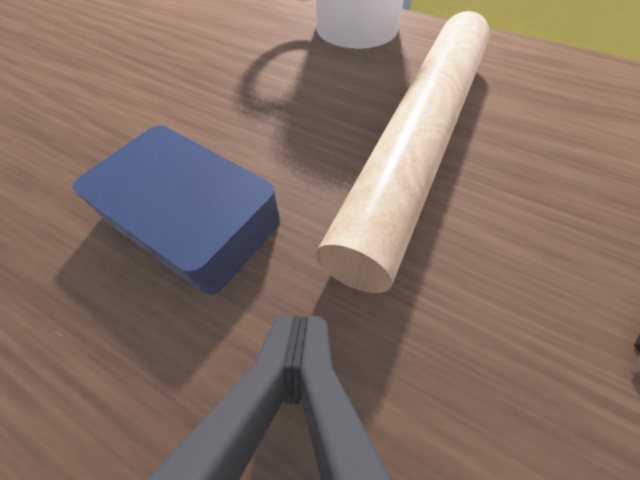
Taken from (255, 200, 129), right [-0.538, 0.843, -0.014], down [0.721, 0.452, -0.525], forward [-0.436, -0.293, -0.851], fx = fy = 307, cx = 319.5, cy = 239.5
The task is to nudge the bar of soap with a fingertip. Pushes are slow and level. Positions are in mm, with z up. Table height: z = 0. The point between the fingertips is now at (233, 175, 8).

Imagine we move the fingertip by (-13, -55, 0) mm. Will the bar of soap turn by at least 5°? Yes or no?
No
